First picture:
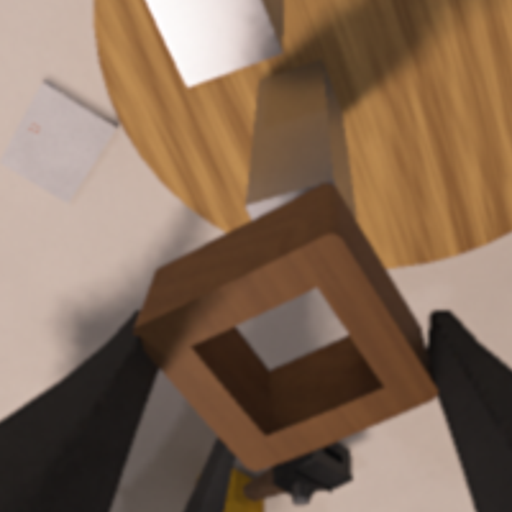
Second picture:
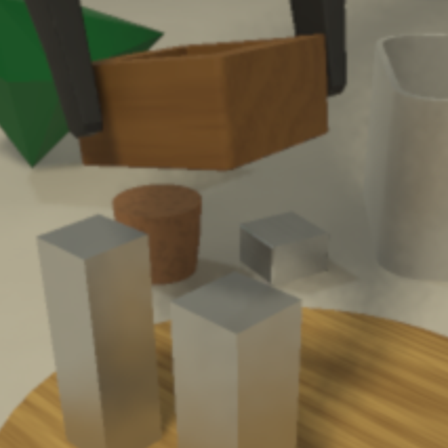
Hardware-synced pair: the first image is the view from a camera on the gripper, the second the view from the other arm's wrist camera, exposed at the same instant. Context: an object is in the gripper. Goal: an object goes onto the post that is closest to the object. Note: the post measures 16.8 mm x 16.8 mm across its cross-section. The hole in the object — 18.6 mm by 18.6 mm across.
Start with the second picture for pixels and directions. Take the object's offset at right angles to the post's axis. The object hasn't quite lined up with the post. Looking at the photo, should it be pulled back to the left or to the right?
It should be pulled back to the right.

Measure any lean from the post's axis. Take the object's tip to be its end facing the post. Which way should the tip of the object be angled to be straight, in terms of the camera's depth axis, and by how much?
Away from the camera, 9°

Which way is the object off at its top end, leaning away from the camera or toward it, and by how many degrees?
Away from the camera, 9°

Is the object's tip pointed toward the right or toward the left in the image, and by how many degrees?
Toward the right, 5°

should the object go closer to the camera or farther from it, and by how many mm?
closer to the camera, 4 mm

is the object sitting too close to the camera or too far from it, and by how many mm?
too far from the camera, 4 mm
